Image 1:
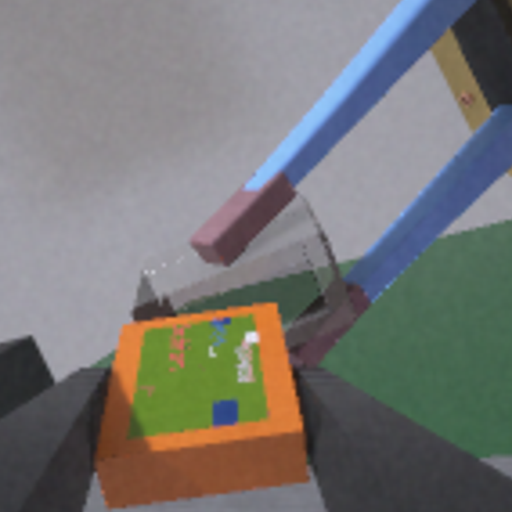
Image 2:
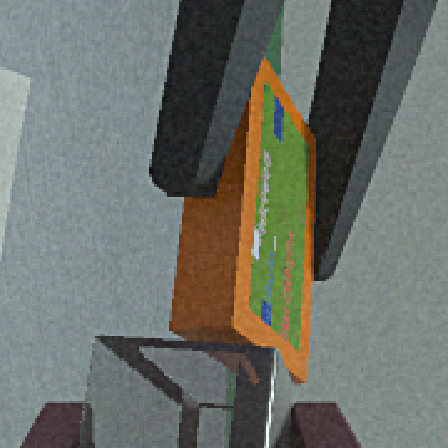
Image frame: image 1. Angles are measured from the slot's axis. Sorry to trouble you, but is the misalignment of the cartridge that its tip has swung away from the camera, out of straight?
No

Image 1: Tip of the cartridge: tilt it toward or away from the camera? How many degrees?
Away, 2°

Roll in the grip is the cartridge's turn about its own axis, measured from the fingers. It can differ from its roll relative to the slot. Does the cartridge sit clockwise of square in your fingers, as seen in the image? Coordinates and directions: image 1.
No

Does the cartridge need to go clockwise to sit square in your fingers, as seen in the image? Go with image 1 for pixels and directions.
Yes

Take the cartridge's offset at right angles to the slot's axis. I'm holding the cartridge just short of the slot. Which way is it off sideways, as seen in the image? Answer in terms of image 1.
Left.

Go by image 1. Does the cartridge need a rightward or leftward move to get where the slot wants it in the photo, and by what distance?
Rightward, 10.8 mm

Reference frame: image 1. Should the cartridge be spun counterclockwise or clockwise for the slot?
Counterclockwise

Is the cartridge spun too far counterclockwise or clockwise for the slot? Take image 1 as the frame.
Clockwise

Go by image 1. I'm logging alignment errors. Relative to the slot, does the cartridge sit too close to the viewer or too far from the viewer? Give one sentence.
It sits too far from the viewer.
